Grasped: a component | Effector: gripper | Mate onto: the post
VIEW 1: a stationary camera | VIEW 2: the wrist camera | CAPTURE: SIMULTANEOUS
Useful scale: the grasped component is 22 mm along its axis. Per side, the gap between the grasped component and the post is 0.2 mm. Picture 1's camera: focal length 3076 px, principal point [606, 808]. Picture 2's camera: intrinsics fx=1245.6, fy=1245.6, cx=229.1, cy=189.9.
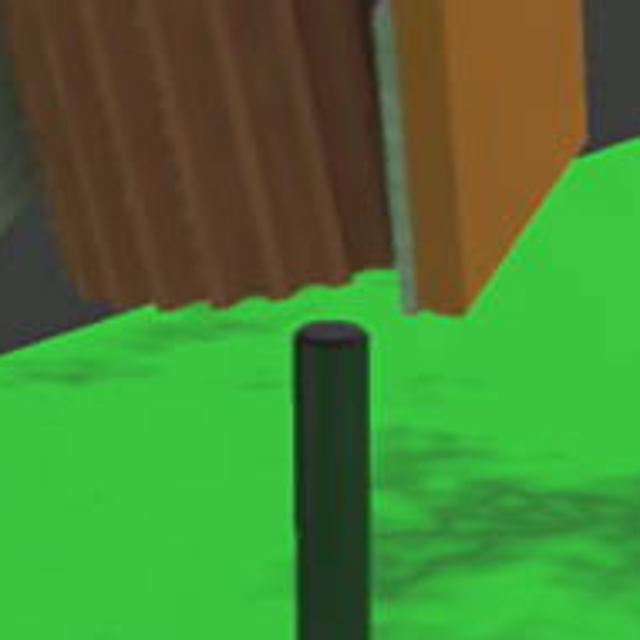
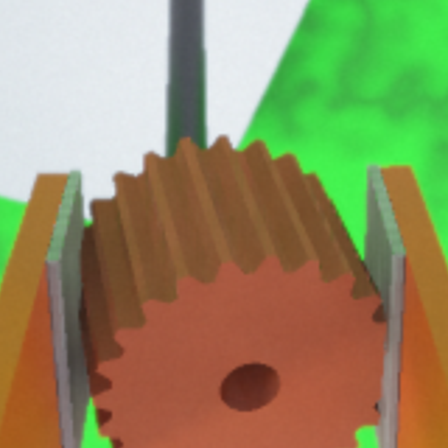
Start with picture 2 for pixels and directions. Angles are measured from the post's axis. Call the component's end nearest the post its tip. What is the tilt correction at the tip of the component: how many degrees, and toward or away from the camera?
6° toward the camera
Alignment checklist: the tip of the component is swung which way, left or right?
left
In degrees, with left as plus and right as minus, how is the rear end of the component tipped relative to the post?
-10°
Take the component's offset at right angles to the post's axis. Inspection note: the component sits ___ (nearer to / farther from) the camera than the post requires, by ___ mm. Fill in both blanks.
Nearer to, 2.4 mm
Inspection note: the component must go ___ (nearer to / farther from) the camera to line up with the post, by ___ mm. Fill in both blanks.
Farther from, 2.4 mm
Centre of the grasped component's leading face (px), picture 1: [283, 231]
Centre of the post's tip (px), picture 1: [331, 329]
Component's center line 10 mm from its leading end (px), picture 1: [250, 85]
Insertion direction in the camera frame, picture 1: [-0.03, 0.90, 0.44]
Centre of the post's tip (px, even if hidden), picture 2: [185, 228]
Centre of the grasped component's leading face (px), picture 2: [207, 253]
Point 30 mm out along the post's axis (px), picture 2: [184, 431]
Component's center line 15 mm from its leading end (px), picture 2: [234, 339]
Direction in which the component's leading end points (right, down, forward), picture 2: [-0.20, -0.52, 0.83]
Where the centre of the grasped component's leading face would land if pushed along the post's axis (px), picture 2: [206, 212]
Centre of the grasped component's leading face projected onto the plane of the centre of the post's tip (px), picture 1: [284, 334]
